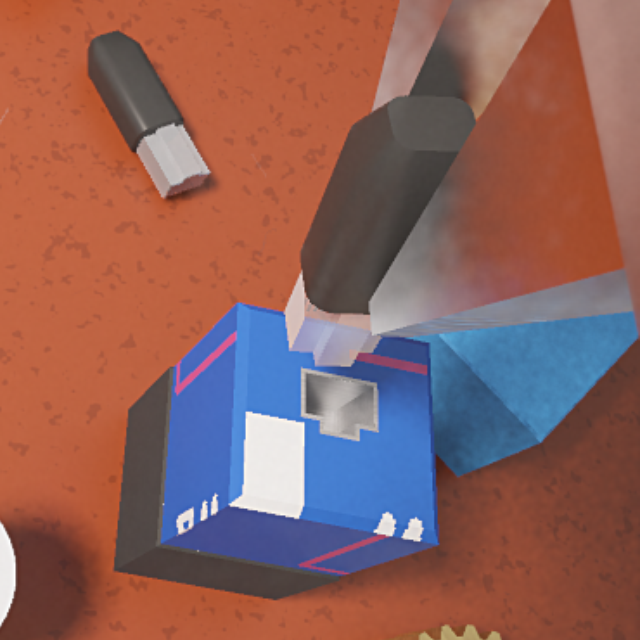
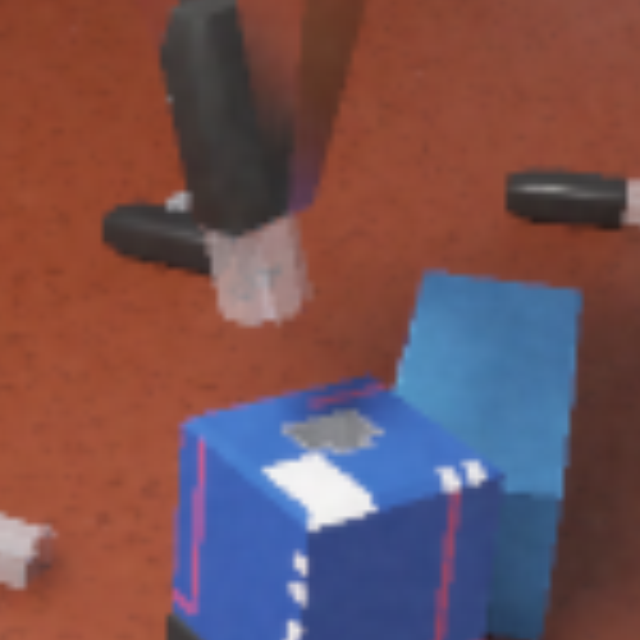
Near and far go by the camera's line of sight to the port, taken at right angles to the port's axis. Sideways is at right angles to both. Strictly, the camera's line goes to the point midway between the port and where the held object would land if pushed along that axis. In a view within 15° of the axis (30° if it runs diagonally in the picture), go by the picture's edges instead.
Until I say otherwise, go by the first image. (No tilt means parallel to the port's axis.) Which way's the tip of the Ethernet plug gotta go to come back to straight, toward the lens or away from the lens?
Toward

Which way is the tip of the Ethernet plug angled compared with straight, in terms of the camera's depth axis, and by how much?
Away from the camera, 5°

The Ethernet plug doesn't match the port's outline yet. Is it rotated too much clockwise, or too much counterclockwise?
It's rotated too much counterclockwise.

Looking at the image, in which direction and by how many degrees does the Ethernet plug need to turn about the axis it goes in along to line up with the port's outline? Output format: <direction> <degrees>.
clockwise 6

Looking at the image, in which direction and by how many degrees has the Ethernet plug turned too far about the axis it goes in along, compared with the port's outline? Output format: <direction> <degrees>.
counterclockwise 6

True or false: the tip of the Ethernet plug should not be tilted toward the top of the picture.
False

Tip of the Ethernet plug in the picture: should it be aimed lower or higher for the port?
higher

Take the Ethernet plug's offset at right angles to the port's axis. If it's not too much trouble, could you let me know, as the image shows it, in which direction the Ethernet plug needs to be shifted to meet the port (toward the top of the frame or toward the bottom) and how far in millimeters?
Toward the bottom of the frame, 9 mm

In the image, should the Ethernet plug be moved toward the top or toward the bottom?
Bottom

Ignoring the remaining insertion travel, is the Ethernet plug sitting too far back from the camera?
No.

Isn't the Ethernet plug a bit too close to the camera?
Yes

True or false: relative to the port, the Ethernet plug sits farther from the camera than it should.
False
